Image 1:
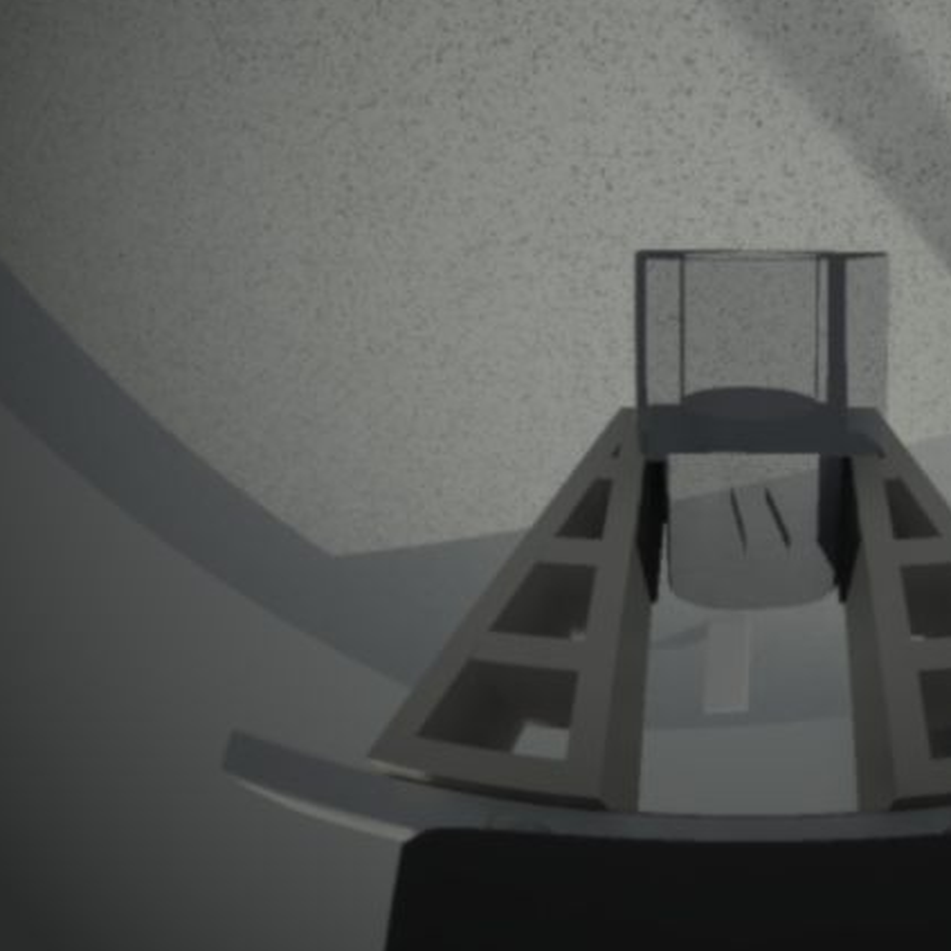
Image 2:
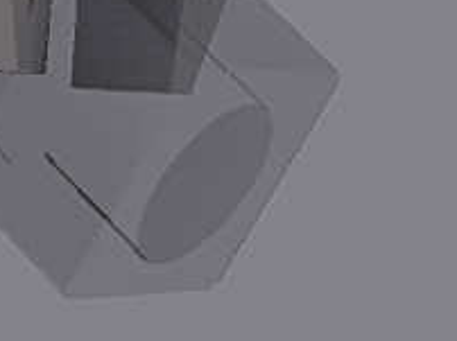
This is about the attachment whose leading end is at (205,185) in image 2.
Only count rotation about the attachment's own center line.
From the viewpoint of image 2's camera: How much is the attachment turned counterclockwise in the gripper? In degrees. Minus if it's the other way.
6

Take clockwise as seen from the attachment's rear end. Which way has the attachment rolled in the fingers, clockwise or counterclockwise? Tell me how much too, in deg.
6 deg clockwise

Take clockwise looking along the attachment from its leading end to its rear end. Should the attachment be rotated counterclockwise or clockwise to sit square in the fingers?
clockwise

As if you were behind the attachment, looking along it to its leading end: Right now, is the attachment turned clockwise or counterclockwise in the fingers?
clockwise
